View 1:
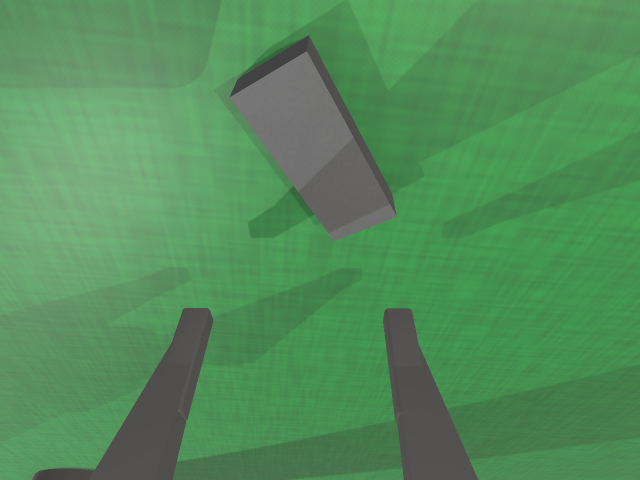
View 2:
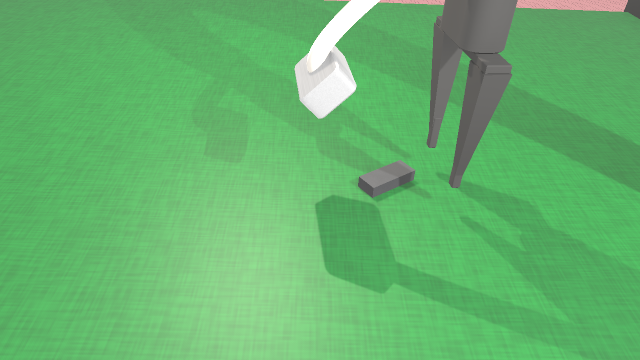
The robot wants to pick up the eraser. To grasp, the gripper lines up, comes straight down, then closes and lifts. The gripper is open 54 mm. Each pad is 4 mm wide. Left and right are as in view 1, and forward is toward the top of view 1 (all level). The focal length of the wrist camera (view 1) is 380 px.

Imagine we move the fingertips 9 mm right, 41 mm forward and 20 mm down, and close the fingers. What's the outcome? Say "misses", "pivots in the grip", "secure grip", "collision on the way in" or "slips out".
secure grip

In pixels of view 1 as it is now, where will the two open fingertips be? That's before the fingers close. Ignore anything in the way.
(230, 169) and (424, 168)
